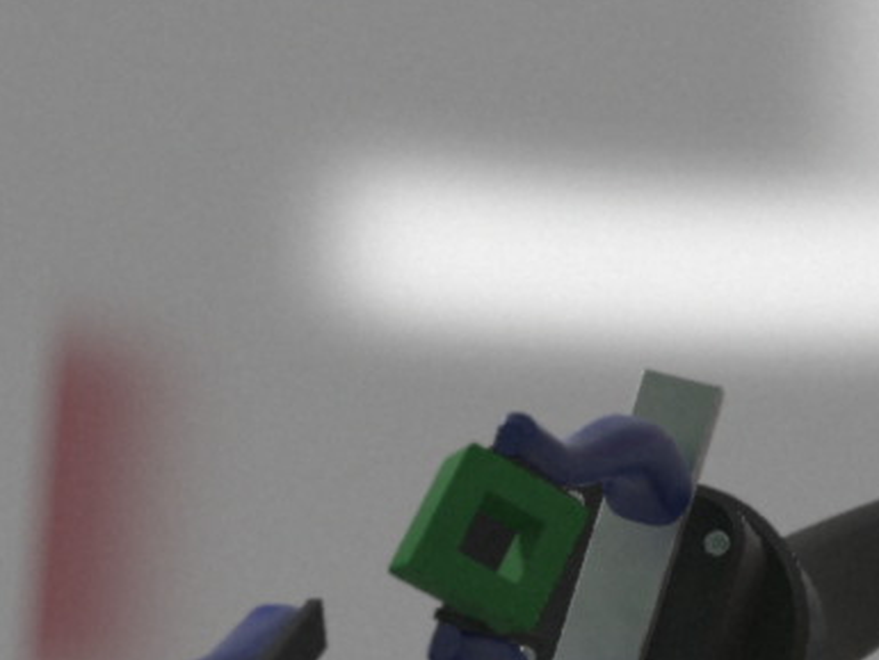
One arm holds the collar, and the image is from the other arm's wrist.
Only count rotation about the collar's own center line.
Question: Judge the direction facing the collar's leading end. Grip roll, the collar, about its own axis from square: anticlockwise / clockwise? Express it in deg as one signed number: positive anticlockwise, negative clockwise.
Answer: -11.2
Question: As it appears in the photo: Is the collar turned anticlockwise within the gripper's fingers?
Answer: no
